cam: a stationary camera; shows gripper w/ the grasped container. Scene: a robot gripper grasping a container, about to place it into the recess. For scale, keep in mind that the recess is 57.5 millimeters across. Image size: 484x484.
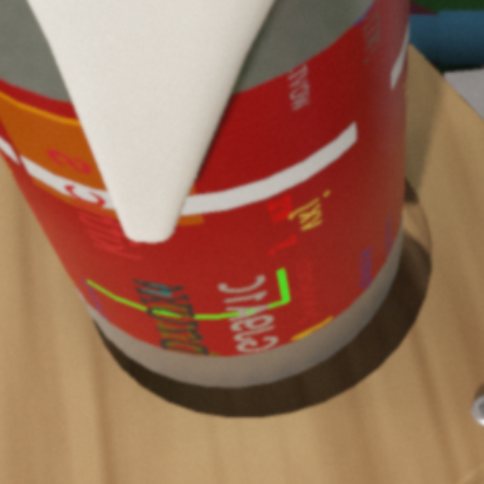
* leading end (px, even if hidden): (241, 234)
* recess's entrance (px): (261, 256)
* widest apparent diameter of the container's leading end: 304 px
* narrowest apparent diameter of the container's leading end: 268 px
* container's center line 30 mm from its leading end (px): (220, 145)
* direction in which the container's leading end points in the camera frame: [-0.05, 0.50, 0.86]
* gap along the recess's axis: 7 mm
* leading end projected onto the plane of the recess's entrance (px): (246, 254)
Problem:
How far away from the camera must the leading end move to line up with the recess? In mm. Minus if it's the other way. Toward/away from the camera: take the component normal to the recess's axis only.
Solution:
-1
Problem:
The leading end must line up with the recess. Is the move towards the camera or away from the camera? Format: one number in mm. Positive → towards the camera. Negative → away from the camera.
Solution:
1
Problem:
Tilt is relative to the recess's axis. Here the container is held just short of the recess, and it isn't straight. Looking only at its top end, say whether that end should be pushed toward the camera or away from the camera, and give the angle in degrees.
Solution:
Away from the camera, 6°
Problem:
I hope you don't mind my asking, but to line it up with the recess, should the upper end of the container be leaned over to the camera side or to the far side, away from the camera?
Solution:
Far side
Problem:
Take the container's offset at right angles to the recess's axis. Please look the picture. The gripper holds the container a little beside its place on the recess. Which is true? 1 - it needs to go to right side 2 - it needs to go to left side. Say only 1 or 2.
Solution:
1
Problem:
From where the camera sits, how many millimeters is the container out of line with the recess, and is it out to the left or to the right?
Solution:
2 mm, to the left
